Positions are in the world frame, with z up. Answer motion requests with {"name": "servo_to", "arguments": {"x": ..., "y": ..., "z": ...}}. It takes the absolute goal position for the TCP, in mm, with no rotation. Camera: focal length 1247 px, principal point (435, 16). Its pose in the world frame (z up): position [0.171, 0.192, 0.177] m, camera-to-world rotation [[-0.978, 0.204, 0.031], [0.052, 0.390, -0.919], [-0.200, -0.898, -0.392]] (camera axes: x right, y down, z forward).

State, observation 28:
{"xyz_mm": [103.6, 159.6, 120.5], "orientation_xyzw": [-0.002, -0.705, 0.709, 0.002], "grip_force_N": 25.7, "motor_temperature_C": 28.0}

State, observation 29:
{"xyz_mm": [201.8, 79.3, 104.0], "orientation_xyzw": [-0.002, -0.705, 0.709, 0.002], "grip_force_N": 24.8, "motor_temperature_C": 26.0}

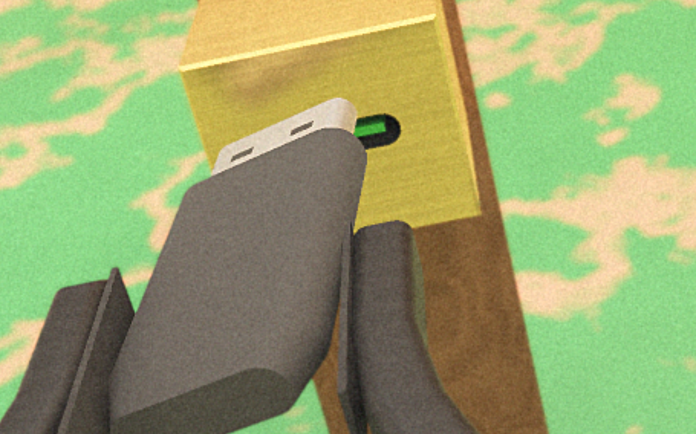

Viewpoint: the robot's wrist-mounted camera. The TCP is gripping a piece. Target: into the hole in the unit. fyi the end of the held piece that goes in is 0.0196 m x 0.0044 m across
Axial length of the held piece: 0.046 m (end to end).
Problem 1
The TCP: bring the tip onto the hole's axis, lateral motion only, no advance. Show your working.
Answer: Now at [201.8, 79.3, 104.0]
Move by [-3.0, 0.0, -7.2]
x: 201.8 - 3.0 = 198.8
y: 79.3 + 0.0 = 79.3
z: 104.0 - 7.2 = 96.8
Answer: {"name": "servo_to", "arguments": {"x": 198.8, "y": 79.3, "z": 96.8}}
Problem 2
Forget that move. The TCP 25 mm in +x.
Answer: {"name": "servo_to", "arguments": {"x": 226.8, "y": 79.3, "z": 104.0}}
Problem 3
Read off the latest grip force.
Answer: 24.8 N
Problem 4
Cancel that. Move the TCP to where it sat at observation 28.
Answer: {"name": "servo_to", "arguments": {"x": 103.6, "y": 159.6, "z": 120.5}}
